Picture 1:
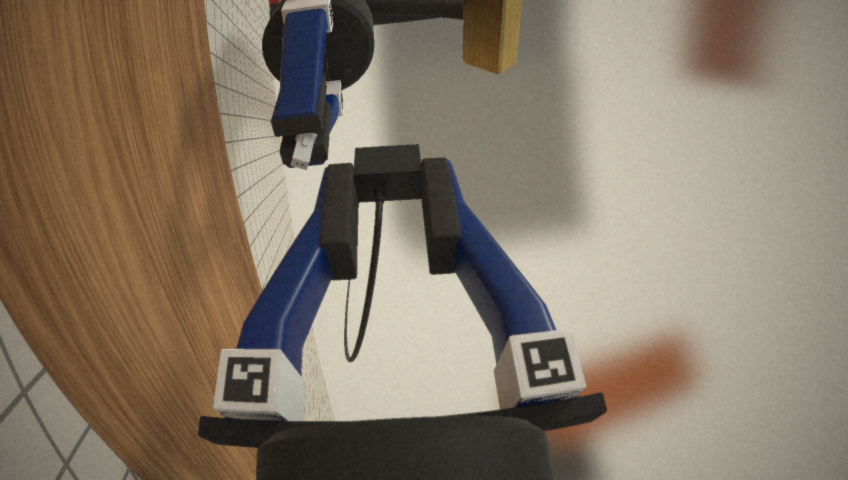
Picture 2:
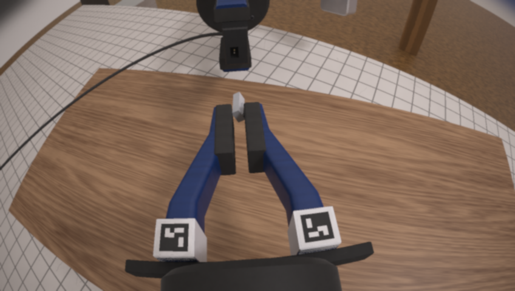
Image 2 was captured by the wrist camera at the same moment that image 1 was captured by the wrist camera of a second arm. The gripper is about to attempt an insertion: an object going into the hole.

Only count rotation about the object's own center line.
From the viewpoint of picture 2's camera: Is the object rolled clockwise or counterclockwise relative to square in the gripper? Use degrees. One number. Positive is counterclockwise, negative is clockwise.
26
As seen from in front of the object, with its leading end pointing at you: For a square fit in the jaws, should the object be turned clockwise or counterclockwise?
Counterclockwise
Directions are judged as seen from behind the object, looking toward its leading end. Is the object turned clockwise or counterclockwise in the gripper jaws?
Counterclockwise
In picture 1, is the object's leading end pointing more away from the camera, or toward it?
Toward
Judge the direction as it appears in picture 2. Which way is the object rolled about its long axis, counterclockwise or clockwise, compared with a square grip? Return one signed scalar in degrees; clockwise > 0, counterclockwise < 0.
-26
